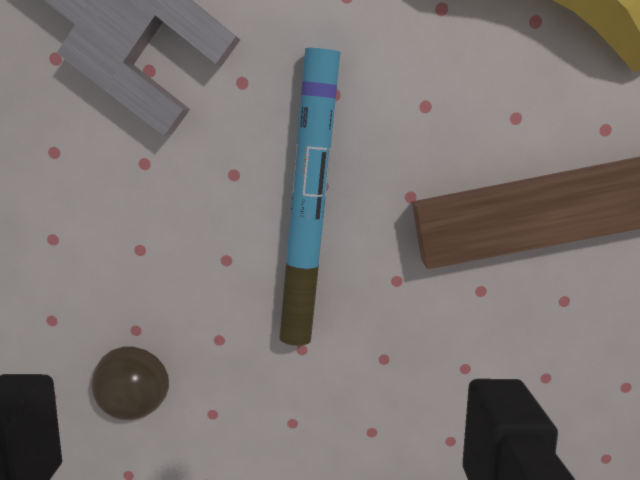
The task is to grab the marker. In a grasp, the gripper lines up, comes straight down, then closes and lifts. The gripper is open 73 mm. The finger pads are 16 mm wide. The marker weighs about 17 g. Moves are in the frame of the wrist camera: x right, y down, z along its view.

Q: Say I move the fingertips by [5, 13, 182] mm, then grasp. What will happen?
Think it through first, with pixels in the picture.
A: Open fingertips: [237, 328] and [381, 330]
Their height above the table: 7 mm
Way in: clear.
The fingers overlap it by 10 mm from their tips.
Width at the pads: 15 mm
Once gripped, the pads press on it head-on.
Weight: about 17 g
Center of mass: [308, 204], 65 mm horizontally from the middle of where it's gripped
The pads can hold that.
Answer: It's held firmly, and lifts cleanly.

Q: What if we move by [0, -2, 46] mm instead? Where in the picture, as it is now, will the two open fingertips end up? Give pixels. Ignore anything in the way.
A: [141, 354] and [419, 357]
